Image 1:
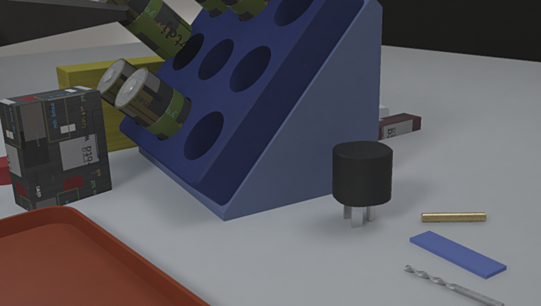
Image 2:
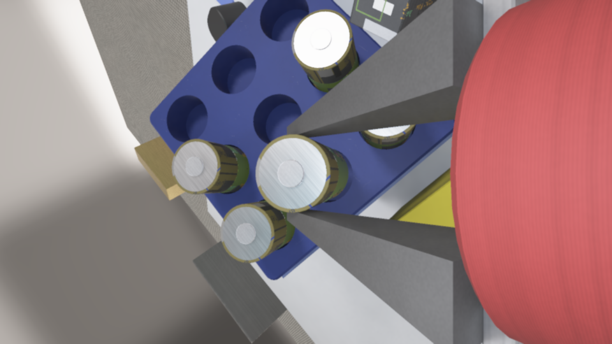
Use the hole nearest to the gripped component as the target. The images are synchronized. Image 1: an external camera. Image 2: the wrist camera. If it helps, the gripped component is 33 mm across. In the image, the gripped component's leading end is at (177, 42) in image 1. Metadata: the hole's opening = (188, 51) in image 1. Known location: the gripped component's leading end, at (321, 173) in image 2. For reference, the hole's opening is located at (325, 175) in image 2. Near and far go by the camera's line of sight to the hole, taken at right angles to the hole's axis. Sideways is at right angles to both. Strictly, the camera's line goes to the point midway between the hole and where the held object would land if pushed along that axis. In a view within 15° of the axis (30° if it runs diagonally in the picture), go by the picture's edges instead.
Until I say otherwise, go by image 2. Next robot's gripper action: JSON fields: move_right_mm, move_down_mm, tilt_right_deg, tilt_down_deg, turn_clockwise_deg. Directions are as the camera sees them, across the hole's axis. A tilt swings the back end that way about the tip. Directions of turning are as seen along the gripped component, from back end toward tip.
{"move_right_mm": 0.3, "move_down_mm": 0.8, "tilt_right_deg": 1, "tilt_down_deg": -2, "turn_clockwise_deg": 0}
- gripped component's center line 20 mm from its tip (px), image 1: (157, 25)
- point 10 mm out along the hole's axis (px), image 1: (178, 43)
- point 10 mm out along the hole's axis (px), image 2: (322, 174)
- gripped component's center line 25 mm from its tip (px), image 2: (311, 173)
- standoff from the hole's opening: 11.3 mm
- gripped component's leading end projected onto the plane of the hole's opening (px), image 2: (324, 174)
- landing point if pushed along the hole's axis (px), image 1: (188, 51)
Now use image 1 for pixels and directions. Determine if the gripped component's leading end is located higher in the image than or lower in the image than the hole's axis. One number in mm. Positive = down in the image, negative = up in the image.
0.1
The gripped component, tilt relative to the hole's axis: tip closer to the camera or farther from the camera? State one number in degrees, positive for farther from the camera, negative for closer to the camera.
-1
